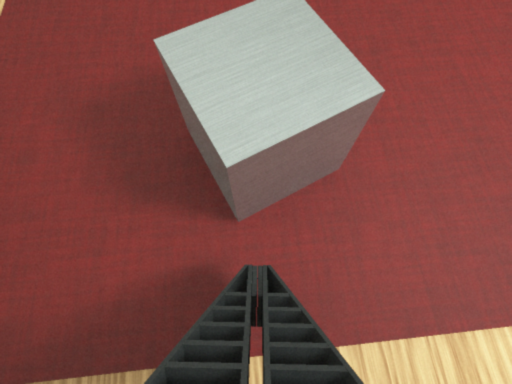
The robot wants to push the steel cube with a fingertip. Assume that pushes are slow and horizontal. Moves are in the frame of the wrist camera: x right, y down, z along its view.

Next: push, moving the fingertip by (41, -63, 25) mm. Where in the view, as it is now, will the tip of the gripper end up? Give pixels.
(339, 138)

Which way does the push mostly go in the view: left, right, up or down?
up

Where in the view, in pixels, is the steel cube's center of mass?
(262, 115)

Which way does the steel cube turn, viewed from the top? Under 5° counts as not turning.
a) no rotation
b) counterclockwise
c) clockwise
b
